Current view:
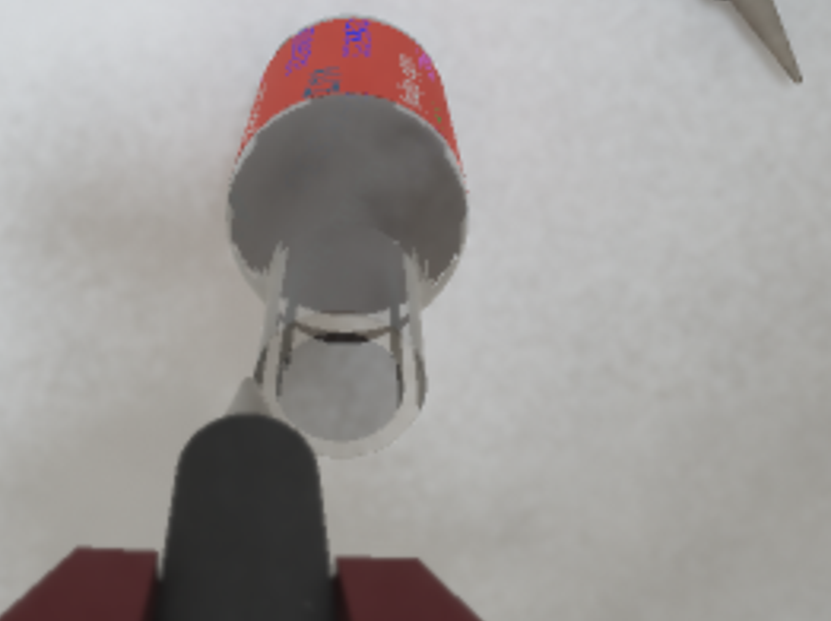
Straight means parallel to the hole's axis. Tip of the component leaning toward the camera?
No

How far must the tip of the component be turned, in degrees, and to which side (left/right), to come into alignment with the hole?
4 degrees, right

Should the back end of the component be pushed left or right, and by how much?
Left, 4°

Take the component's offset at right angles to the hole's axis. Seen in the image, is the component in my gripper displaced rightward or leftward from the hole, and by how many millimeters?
Leftward, 10.8 mm

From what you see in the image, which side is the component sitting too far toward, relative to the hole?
The left
